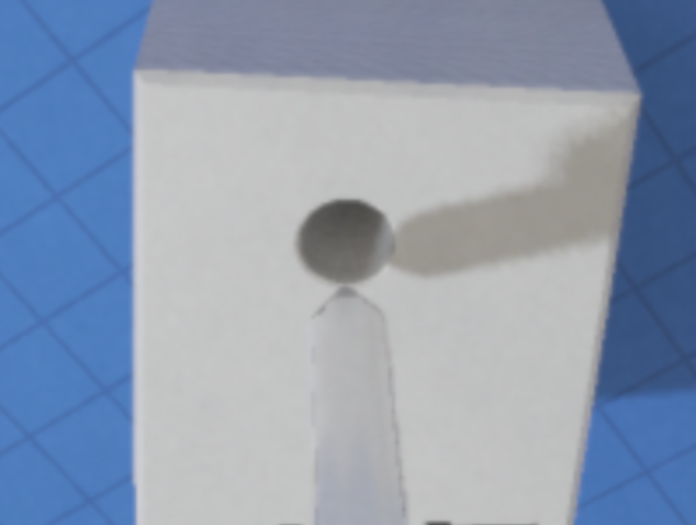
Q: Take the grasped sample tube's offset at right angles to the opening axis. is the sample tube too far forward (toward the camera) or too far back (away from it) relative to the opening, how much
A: too far back, 2.7 mm
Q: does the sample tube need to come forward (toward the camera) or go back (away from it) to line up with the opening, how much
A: forward, 2.7 mm
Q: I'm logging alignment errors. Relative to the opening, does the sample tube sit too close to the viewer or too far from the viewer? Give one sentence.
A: It sits too far from the viewer.
